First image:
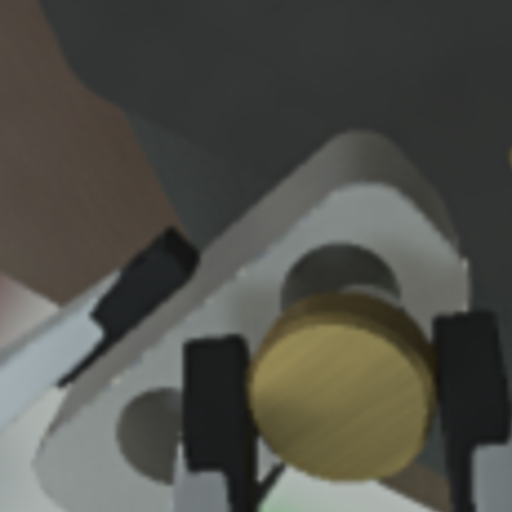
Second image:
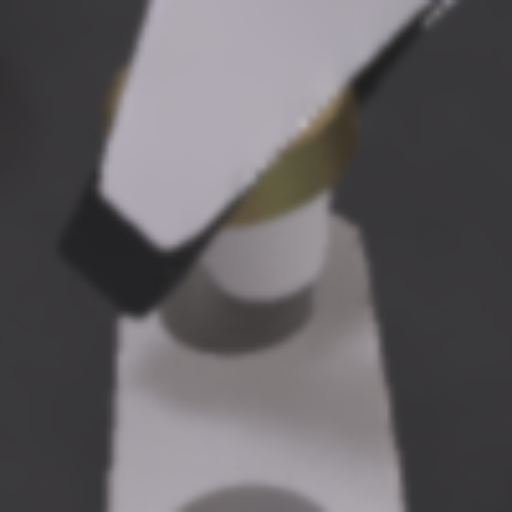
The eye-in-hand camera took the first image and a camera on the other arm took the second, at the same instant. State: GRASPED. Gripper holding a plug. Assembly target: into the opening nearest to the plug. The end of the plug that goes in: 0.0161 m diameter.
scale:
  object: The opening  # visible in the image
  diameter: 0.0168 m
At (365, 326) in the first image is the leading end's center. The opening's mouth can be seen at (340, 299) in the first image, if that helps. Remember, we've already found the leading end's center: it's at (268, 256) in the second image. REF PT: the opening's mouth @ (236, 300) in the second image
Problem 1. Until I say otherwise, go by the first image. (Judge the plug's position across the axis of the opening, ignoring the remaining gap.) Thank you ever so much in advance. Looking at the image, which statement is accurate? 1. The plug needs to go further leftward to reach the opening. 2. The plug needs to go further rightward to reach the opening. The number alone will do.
1
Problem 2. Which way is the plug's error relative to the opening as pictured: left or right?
Right
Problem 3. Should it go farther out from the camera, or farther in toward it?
Farther in toward the camera, 2 mm.
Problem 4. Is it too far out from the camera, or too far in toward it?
Too far out from the camera, 2 mm.
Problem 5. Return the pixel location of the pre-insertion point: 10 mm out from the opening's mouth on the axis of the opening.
(341, 328)
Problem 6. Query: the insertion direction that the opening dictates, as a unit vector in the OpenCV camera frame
[-0.02, -0.33, 0.94]
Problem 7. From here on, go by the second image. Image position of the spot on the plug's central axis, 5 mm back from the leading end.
(259, 222)
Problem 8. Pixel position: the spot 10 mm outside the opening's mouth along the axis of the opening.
(227, 224)
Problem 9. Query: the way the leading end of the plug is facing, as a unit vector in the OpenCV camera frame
[0.18, 0.55, 0.82]
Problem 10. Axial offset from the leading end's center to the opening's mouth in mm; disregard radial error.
5 mm
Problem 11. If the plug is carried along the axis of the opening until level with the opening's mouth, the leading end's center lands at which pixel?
(271, 290)
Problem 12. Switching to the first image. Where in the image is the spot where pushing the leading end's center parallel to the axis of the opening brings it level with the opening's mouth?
(364, 312)
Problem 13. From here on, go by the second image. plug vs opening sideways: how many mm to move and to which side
4 mm, left
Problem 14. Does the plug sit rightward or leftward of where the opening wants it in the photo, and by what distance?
Rightward, 4 mm
